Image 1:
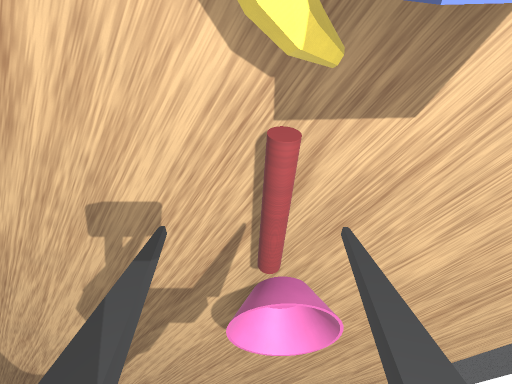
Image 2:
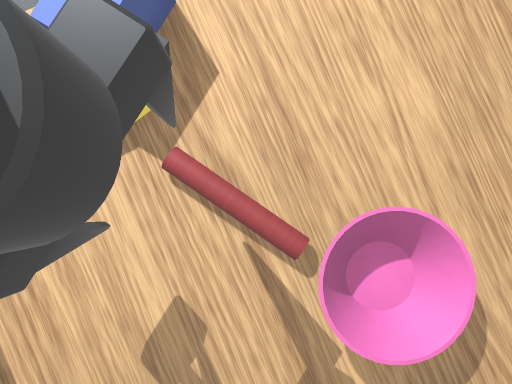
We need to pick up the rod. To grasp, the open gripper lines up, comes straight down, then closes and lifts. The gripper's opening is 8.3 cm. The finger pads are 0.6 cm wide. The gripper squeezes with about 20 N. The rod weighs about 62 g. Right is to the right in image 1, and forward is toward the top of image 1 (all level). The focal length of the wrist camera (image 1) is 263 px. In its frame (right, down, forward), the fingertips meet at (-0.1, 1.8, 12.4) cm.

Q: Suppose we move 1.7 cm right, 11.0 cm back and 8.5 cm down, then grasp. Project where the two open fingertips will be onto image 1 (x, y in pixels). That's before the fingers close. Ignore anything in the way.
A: (230, 243) and (314, 243)

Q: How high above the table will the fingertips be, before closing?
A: 1.0 cm

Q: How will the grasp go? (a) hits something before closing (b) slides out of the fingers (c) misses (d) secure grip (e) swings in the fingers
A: d

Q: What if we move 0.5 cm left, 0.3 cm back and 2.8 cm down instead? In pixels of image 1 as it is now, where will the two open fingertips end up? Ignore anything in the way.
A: (170, 197) and (318, 198)

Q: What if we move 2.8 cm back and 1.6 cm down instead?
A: (183, 242) and (324, 243)

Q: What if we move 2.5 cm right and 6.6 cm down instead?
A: (230, 156) and (354, 157)

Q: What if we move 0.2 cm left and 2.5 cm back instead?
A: (171, 262) and (328, 262)

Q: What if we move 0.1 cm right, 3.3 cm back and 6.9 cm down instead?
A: (200, 193) and (310, 193)

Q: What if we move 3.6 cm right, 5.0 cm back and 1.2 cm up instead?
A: (245, 308) and (394, 309)

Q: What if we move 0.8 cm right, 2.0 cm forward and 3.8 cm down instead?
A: (191, 151) and (345, 152)

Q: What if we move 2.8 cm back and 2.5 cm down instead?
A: (186, 231) and (321, 231)
